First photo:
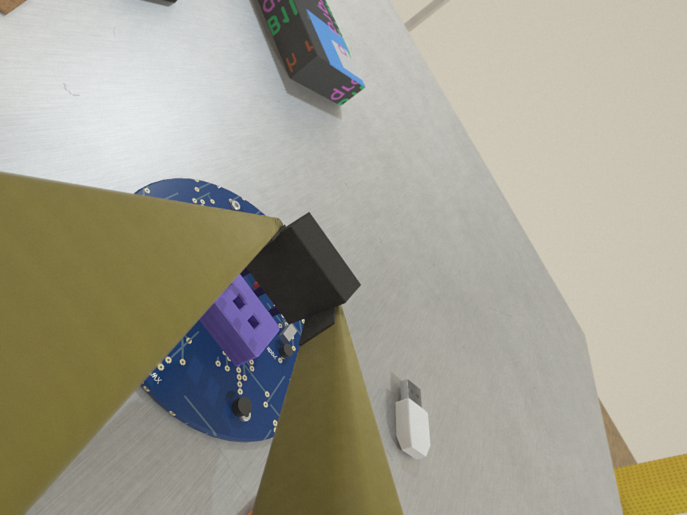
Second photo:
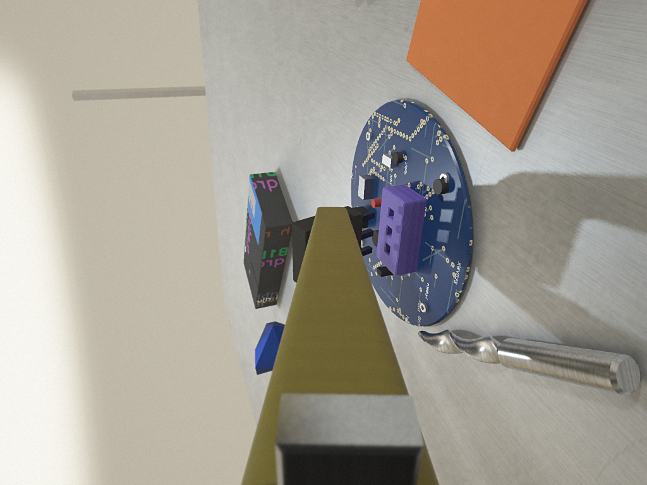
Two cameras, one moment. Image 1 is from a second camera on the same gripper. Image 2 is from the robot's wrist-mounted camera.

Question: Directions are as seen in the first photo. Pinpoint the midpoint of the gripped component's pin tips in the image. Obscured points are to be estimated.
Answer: (257, 292)
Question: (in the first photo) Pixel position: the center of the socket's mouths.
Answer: (239, 302)
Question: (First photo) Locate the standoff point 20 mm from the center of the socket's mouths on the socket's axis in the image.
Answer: (283, 277)
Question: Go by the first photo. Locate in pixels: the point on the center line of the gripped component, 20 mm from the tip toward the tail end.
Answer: (293, 273)
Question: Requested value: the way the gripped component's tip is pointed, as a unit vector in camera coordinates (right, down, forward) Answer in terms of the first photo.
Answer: [-0.65, 0.32, 0.69]
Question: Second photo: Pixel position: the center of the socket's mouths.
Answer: (388, 231)
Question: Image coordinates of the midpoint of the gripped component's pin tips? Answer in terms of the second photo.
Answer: (371, 232)
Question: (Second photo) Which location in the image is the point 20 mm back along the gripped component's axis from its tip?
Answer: (332, 245)
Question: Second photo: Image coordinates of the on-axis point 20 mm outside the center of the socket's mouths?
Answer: (344, 239)
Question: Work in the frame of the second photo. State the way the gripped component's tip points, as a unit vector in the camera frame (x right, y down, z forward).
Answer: [0.81, -0.27, 0.53]
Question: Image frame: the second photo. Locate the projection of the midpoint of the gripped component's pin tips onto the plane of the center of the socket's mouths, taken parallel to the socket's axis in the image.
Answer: (387, 229)
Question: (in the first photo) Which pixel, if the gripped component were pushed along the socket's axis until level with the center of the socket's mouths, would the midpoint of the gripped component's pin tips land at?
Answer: (242, 300)
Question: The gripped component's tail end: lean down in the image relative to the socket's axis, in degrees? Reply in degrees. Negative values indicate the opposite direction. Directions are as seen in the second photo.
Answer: +8
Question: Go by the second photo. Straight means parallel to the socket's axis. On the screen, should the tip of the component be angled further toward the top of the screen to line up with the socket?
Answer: No
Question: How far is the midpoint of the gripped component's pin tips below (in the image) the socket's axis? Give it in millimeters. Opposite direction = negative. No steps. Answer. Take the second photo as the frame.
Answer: -1
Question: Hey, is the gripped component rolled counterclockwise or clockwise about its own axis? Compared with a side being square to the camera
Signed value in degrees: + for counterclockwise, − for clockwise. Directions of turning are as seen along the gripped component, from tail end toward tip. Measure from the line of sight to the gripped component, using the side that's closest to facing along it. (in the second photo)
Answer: -35
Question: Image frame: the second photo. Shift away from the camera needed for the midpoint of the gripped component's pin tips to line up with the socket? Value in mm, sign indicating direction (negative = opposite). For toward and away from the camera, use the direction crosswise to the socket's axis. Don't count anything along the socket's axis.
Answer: -1
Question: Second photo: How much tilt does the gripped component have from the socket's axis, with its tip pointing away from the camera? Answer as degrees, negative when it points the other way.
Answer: +13
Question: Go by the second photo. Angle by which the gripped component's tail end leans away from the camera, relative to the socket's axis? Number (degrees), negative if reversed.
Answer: -13
